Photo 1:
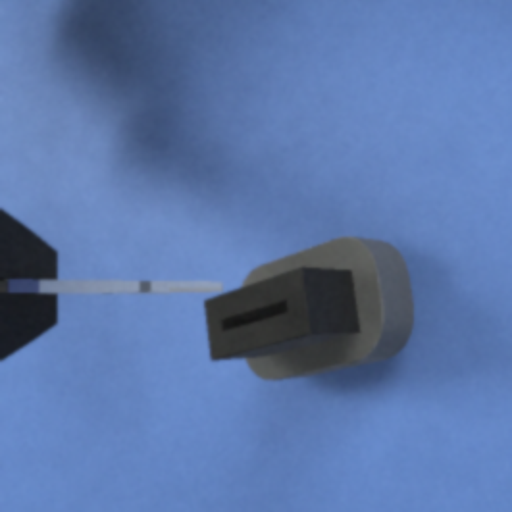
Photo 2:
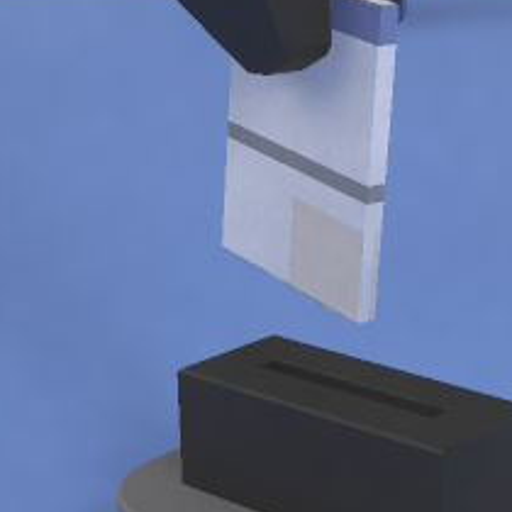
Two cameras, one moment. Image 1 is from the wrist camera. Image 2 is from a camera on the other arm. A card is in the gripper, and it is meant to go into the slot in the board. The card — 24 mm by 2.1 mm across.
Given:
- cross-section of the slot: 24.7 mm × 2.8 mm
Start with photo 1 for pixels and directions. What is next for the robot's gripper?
Tilt the card's rear end 7° toward the viewer, pivoting on its leading end. Twist it 11° anticlockwise, as seen from its rear end. Move the card 6.4 mm toward the bottom of the picture and 0.6 mm away from the viewer. Then guide it straight in.
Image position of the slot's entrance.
(252, 316)
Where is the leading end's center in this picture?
(196, 287)
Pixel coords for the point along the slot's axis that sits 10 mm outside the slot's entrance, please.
(208, 317)
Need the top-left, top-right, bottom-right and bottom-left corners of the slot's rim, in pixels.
(220, 320), (285, 300), (287, 312), (222, 331)
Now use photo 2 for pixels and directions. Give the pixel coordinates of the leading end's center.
(294, 282)
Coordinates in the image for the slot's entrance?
(350, 386)
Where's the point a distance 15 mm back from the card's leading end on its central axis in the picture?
(303, 144)
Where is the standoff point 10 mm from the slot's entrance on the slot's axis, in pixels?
(348, 297)
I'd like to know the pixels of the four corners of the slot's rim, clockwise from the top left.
(258, 365), (275, 358), (449, 409), (432, 417)
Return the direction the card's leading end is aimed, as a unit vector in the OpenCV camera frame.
[-0.05, 0.94, 0.33]
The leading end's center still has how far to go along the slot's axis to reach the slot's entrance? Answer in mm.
12.8 mm
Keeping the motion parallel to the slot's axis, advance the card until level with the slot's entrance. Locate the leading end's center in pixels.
(298, 398)
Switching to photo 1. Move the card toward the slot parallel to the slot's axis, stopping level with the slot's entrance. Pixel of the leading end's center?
(254, 289)
